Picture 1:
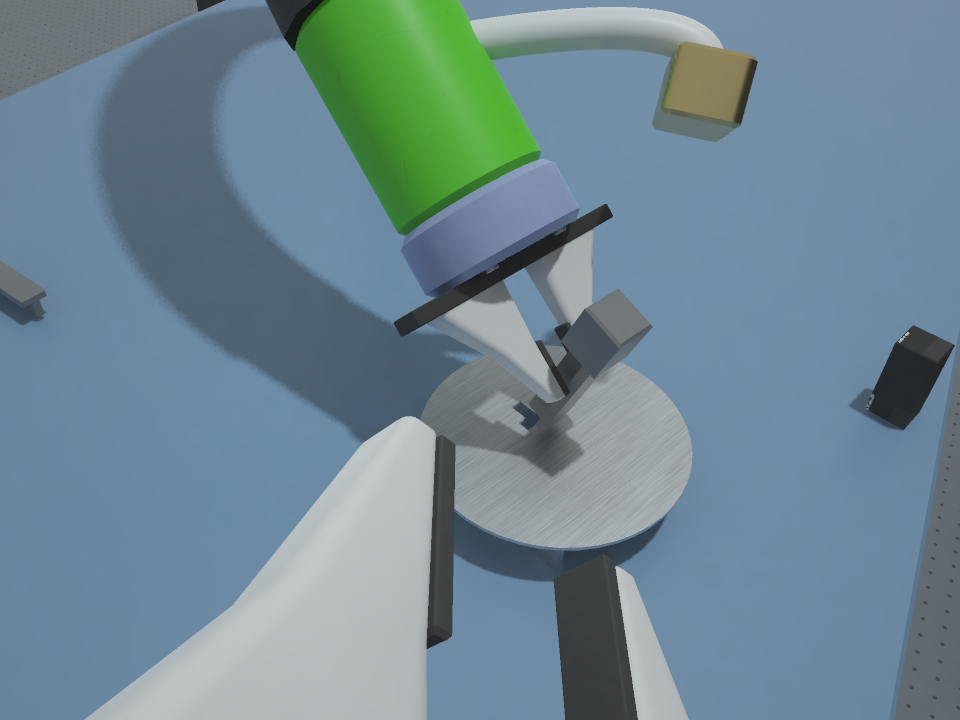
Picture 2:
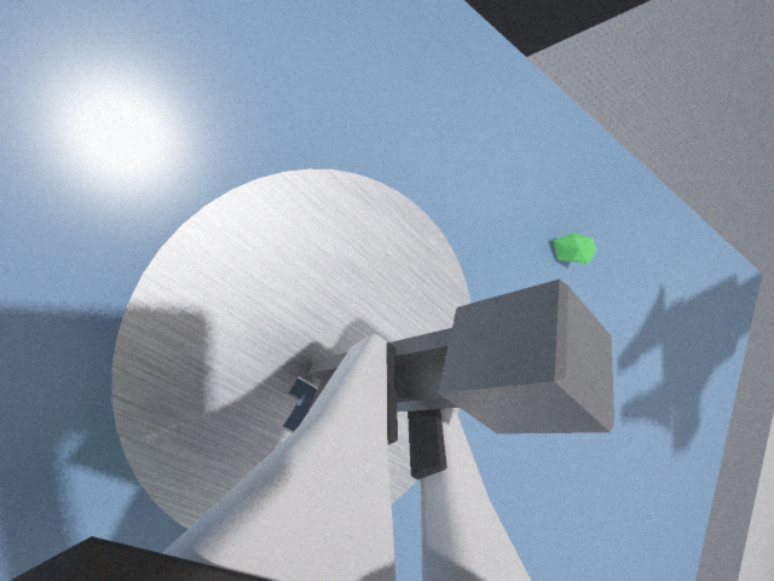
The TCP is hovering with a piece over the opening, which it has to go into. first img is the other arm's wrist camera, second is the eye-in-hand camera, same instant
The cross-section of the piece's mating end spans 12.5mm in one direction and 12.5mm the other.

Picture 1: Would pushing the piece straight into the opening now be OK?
No. Tilt the piece's back end 18.1 degrees to the left and 14.3 degrees away from the viewer, pivoting on its tip. Move the piece 5.4 mm to the left and 4.2 mm away from the viewer. Then guide it straight in.
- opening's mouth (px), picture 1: [528, 412]
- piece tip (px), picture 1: [541, 414]
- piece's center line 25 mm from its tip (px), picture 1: [565, 384]
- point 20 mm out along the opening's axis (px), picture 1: [531, 376]
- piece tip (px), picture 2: [322, 391]
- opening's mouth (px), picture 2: [303, 409]
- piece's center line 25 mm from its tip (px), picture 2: [384, 382]
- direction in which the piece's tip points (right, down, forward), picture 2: [-0.68, 0.25, 0.69]
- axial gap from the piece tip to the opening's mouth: 4.2 mm
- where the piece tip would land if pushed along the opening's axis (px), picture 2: [316, 387]
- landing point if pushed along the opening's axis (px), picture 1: [540, 421]
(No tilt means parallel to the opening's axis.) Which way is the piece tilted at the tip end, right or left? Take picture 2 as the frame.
Left
